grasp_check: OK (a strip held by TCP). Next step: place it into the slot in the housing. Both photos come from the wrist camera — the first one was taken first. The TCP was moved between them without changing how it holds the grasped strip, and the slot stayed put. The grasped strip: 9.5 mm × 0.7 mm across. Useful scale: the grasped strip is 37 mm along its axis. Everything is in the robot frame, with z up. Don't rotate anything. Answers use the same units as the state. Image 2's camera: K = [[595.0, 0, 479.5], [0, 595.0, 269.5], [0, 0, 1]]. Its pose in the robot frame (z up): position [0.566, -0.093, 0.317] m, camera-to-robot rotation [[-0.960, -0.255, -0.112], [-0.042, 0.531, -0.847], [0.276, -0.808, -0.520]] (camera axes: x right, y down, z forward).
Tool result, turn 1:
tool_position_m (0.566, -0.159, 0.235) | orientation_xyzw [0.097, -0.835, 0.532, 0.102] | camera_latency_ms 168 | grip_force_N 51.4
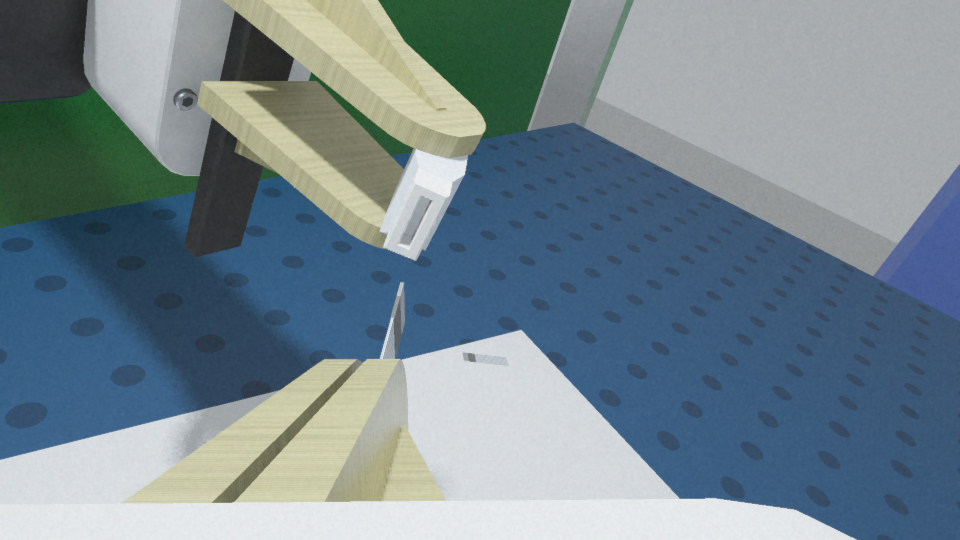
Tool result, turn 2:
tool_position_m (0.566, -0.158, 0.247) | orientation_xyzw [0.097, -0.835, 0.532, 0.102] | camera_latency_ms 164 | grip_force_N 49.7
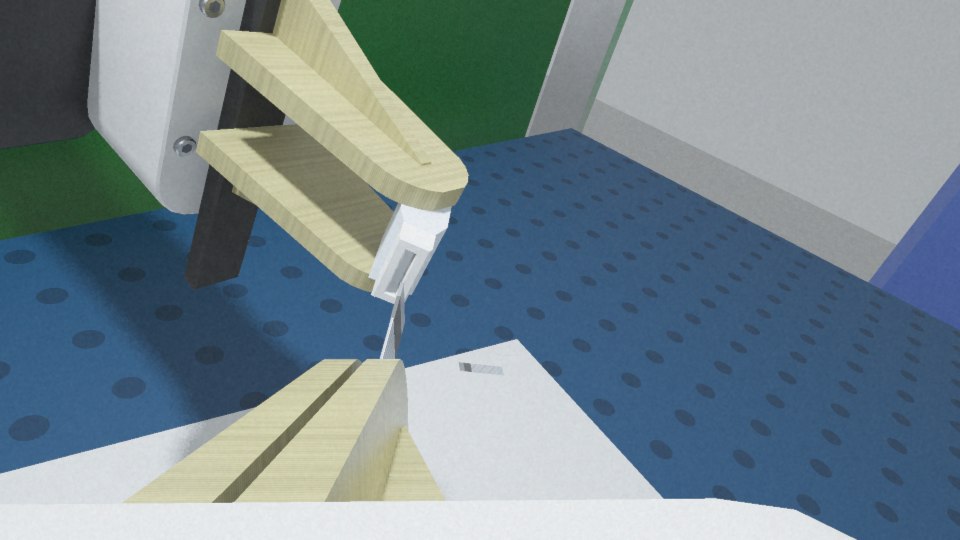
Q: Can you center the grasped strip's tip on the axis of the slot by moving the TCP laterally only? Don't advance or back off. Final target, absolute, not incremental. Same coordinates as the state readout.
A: (0.568, -0.158, 0.252)
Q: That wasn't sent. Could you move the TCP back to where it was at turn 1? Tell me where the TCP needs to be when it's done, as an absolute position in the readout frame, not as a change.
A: (0.566, -0.159, 0.235)
